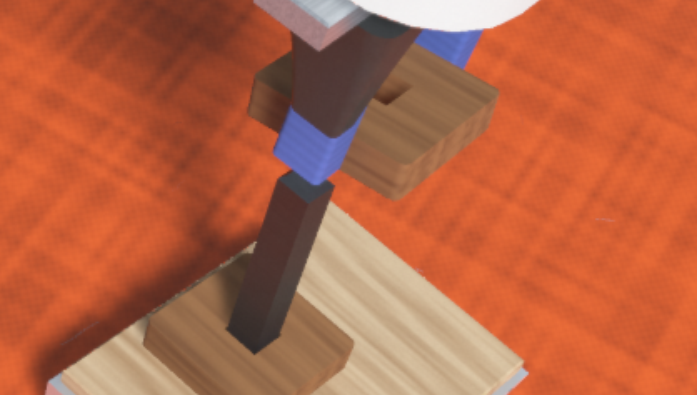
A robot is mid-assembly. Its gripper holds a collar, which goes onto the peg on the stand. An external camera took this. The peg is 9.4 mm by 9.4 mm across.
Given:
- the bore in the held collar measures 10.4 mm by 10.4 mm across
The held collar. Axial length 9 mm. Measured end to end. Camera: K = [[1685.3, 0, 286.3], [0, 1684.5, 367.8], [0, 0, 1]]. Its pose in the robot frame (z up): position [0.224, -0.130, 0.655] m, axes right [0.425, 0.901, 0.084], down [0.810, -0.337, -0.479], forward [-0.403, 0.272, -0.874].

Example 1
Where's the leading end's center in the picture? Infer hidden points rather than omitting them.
[369, 120]
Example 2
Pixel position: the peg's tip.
[308, 178]
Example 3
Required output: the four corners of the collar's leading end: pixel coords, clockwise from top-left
[243, 113], [345, 45], [490, 127], [395, 204]
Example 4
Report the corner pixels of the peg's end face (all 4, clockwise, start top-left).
[286, 175], [306, 162], [328, 180], [309, 193]
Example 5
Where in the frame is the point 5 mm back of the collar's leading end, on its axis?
[374, 101]
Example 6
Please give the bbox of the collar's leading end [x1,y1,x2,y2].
[243, 45, 490, 204]
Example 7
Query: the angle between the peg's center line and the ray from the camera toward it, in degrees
46.7°
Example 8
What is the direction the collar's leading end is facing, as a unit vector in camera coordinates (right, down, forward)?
[-0.19, 0.70, 0.69]
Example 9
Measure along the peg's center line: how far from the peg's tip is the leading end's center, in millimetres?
27.2 mm
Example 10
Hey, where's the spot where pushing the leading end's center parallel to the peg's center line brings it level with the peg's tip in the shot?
[335, 209]
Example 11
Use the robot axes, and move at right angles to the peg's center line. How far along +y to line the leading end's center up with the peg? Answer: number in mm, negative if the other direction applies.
-1.9
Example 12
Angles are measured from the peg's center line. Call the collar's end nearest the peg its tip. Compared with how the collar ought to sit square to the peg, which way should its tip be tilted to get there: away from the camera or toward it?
Away from the camera
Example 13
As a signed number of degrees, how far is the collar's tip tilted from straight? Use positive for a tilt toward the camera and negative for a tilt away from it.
+5.9°
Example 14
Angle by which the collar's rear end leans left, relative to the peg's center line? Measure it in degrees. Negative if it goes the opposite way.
4.6
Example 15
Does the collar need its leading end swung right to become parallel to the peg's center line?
No
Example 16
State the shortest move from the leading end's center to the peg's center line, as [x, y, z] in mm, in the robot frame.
[-10.0, -1.9, -0.4]
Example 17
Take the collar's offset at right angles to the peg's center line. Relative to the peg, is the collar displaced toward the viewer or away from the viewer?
Toward the viewer
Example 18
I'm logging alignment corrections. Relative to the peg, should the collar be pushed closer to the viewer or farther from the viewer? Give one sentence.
It should be pushed farther from the viewer.
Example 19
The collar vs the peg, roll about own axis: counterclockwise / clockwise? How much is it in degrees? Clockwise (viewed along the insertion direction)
Counterclockwise, 4.6°
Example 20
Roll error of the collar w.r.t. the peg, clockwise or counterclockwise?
Counterclockwise
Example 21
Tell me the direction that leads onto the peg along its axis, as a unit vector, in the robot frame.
[0.08, -0.21, -0.97]
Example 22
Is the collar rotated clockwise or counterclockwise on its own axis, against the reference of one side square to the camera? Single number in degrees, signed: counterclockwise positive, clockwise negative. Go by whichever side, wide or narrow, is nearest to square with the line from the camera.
-24.8
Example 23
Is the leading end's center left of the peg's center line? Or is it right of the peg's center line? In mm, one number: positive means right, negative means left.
8.1
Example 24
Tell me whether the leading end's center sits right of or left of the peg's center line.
Right
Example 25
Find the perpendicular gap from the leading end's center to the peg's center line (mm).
10.2 mm
